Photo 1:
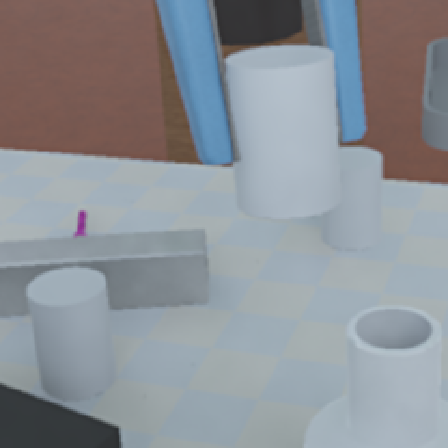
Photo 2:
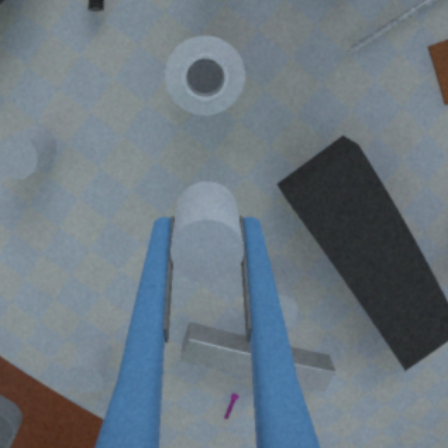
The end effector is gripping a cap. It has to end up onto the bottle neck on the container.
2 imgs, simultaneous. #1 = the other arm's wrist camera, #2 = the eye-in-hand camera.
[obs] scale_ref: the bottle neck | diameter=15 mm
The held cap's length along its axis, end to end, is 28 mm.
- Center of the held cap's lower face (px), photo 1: (288, 202)
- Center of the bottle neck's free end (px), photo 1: (393, 328)
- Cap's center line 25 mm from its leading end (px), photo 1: (280, 74)
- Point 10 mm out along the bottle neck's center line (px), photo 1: (393, 273)
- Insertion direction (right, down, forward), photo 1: [0.05, 0.91, 0.41]
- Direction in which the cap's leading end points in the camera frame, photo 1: [0.07, 0.95, 0.32]
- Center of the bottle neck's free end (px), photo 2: (205, 77)
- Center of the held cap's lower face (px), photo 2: (206, 209)
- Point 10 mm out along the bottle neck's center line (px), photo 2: (205, 78)
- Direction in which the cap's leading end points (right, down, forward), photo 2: [0.00, -0.42, 0.91]
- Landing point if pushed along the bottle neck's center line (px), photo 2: (206, 205)
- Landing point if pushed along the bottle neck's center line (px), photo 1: (289, 223)
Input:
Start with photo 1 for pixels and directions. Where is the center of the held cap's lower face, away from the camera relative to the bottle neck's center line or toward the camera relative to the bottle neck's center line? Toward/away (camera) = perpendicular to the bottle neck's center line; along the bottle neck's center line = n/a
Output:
Away
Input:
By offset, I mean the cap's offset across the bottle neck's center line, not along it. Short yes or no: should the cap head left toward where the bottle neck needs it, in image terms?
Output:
No
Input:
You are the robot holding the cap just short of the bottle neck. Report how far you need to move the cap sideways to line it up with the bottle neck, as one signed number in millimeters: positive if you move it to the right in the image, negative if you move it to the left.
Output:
+18 mm
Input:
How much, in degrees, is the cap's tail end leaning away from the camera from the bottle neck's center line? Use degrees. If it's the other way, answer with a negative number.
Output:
5
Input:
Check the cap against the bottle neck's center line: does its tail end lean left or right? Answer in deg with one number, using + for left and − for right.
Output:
2
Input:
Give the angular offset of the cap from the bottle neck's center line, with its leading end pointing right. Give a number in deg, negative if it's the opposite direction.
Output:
2
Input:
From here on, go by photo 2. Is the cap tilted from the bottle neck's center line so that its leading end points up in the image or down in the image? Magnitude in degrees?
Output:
Up, 6°
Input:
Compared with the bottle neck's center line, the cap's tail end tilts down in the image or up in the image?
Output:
Down
